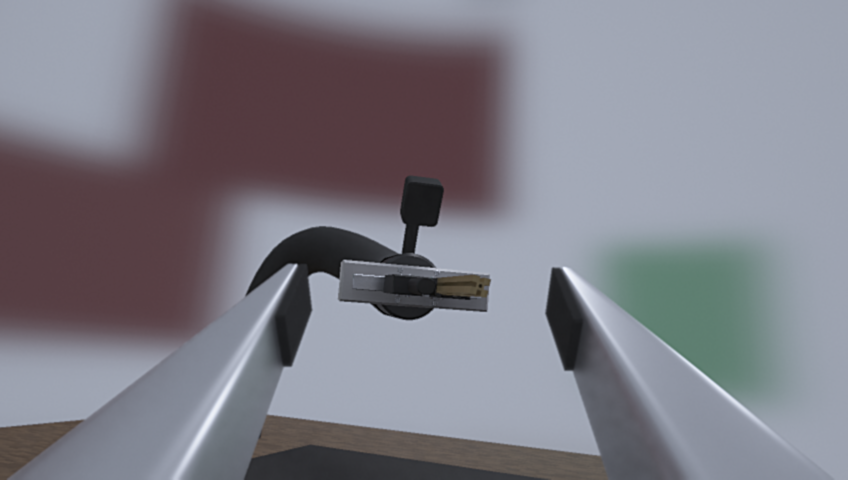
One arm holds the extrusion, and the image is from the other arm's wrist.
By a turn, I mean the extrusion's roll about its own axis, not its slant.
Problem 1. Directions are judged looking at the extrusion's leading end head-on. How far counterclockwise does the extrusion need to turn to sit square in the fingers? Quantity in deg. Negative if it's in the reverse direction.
11
